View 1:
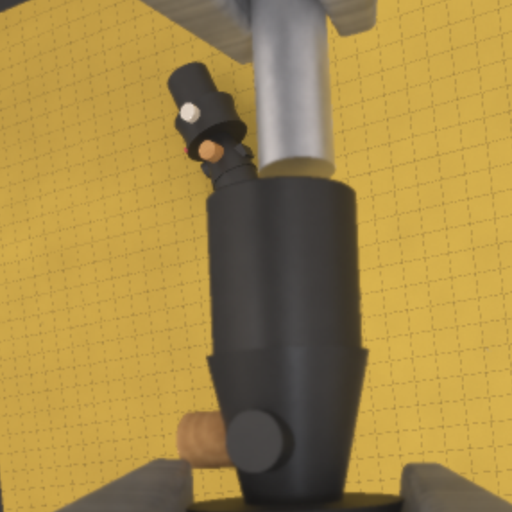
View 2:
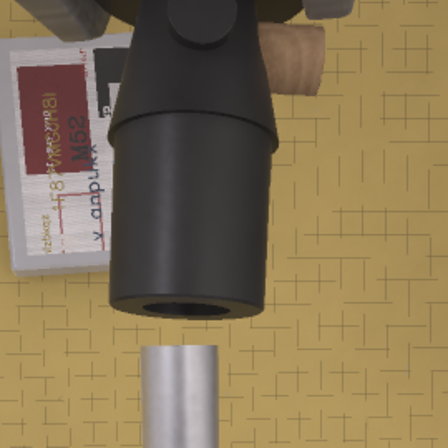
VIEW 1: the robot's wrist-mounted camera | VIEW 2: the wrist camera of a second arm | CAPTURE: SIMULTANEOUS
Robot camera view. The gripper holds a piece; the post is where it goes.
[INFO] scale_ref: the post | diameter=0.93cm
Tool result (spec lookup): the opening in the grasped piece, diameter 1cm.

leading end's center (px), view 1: (280, 196)
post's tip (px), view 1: (297, 172)
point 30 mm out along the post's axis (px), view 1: (310, 418)
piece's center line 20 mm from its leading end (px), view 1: (287, 367)
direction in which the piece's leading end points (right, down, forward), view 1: [-0.04, -1.00, -0.01]
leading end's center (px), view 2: (186, 309)
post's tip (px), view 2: (179, 345)
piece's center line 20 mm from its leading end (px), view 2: (193, 129)
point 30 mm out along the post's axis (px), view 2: (175, 75)
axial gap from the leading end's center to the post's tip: 4.0 mm
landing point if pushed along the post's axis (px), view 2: (186, 345)
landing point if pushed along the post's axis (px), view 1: (279, 163)

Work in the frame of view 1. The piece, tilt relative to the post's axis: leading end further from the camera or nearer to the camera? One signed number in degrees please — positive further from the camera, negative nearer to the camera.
-7

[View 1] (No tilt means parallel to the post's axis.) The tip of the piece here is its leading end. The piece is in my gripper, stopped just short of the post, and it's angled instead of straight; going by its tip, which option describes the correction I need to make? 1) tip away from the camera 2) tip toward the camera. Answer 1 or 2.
1

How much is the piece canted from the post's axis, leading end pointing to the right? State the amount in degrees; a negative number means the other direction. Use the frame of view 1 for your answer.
1

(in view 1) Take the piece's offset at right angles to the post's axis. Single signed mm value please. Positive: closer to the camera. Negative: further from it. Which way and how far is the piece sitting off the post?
2.9

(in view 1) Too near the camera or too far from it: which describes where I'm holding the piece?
Too near the camera.
